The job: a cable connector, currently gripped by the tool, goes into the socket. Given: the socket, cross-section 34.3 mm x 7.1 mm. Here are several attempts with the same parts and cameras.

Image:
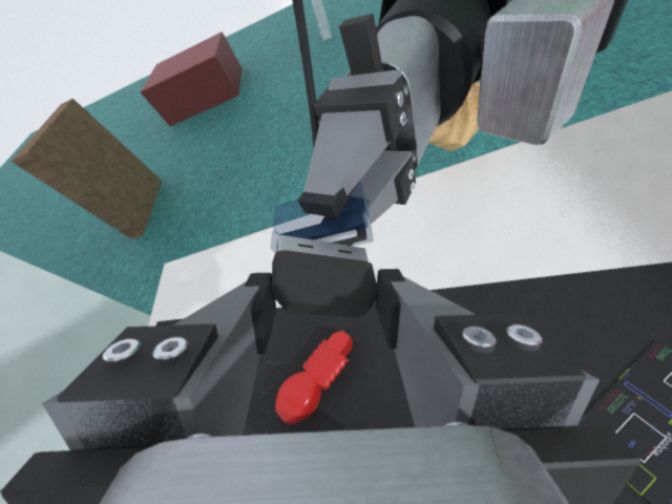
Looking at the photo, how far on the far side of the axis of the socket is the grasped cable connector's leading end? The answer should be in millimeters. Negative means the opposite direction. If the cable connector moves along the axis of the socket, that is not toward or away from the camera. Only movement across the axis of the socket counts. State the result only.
0.0
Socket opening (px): (321, 244)
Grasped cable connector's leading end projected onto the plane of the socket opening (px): (322, 244)
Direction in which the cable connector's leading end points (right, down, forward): [-0.10, -0.78, 0.61]
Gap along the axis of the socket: 1.1 mm

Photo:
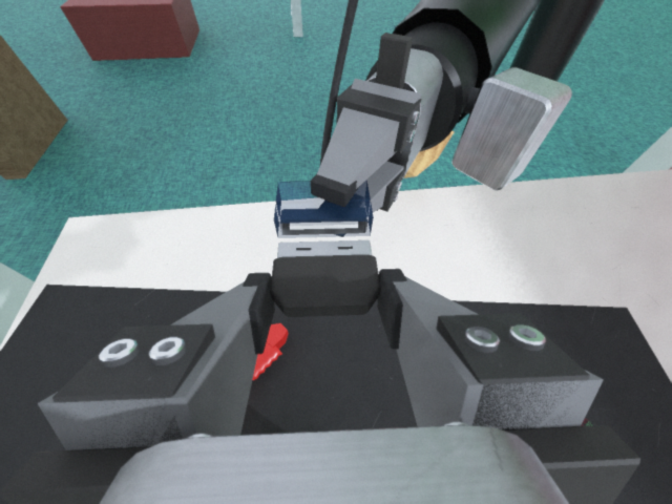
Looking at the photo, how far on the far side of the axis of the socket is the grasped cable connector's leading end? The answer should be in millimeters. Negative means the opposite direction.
0.0
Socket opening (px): (324, 228)
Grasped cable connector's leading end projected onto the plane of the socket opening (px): (324, 228)
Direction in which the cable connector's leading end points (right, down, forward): [-0.04, -0.80, 0.59]
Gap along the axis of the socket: 9.1 mm

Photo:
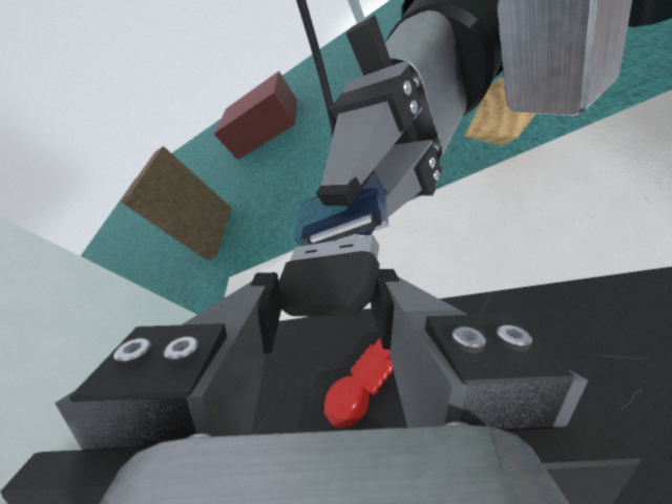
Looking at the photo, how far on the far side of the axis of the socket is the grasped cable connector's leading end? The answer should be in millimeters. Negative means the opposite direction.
-2.5
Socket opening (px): (339, 232)
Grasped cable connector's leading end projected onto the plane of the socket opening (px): (335, 228)
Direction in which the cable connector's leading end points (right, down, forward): [0.22, -0.80, 0.56]
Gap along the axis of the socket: 9.9 mm

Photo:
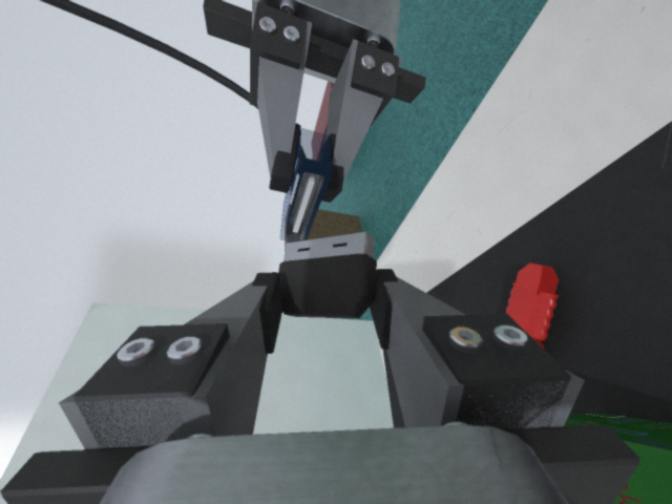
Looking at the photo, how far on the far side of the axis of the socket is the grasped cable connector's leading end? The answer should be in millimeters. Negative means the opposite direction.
2.9
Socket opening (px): (302, 210)
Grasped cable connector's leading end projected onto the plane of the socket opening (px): (326, 216)
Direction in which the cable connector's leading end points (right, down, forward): [0.09, -0.95, 0.31]
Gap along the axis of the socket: 12.2 mm

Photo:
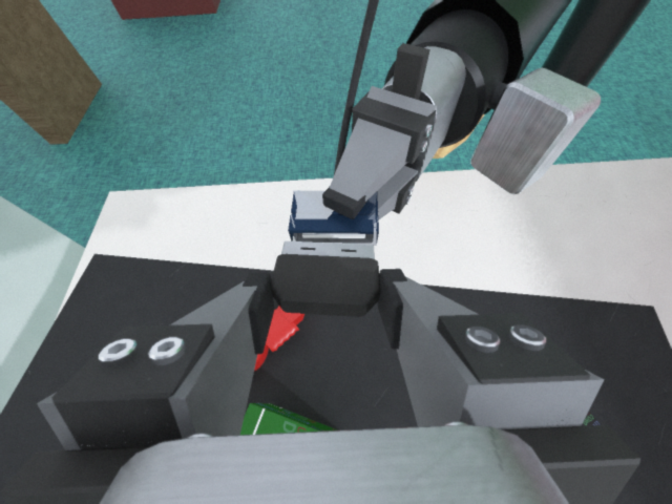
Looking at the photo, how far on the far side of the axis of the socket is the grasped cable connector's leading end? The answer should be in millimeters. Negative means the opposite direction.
-9.8
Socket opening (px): (333, 238)
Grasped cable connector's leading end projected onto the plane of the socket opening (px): (330, 224)
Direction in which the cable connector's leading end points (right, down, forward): [0.05, -0.74, 0.67]
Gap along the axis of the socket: 11.5 mm

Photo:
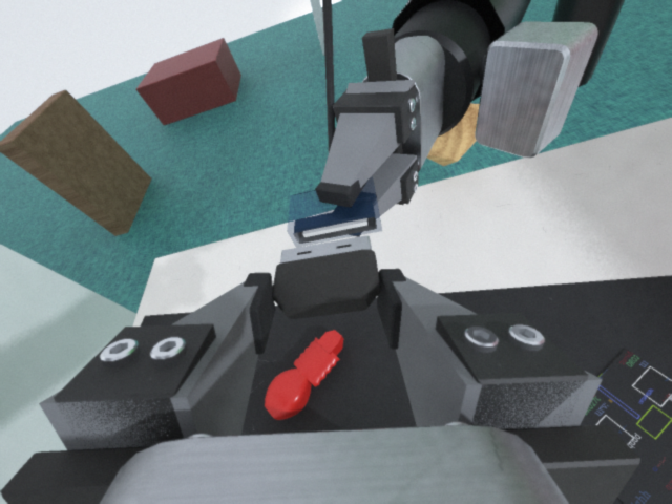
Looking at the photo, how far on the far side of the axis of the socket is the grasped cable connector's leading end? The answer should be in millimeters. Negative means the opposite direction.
-2.3
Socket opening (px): (334, 231)
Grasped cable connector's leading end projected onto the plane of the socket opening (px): (325, 227)
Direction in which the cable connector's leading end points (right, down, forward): [0.00, -0.75, 0.66]
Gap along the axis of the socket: 11.1 mm

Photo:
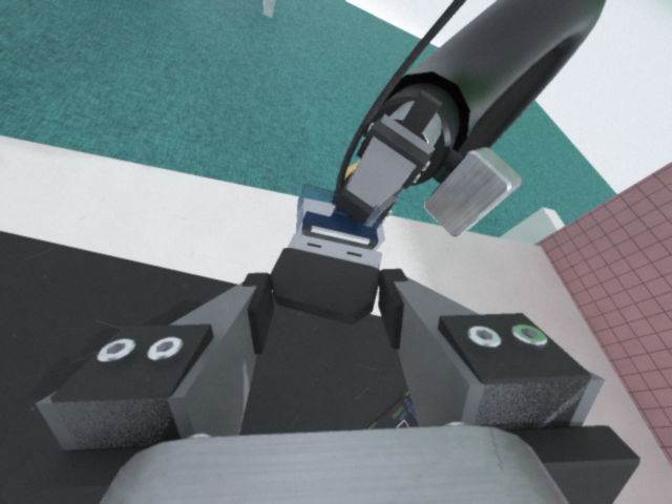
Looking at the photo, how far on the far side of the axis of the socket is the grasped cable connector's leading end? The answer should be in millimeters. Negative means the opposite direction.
-11.5
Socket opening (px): (341, 238)
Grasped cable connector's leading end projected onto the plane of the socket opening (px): (335, 220)
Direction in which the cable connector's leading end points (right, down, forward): [0.29, -0.77, 0.57]
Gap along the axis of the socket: 14.0 mm

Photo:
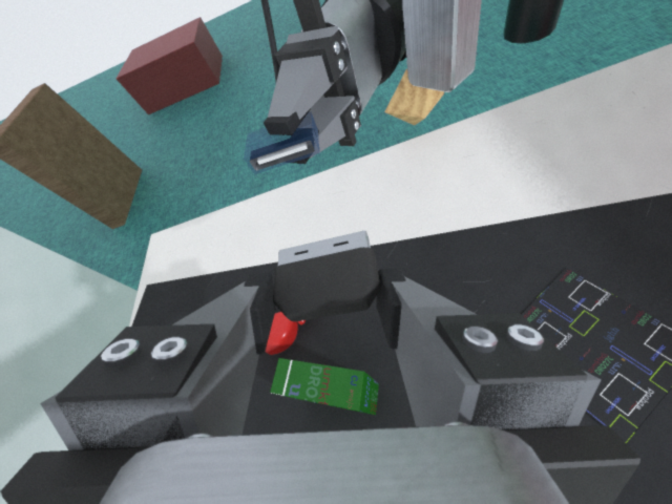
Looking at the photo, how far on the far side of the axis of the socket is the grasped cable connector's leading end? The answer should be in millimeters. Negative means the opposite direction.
-7.5
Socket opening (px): (281, 156)
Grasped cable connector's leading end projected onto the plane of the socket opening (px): (315, 144)
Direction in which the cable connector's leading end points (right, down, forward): [-0.06, -0.84, 0.54]
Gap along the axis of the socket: 64.1 mm
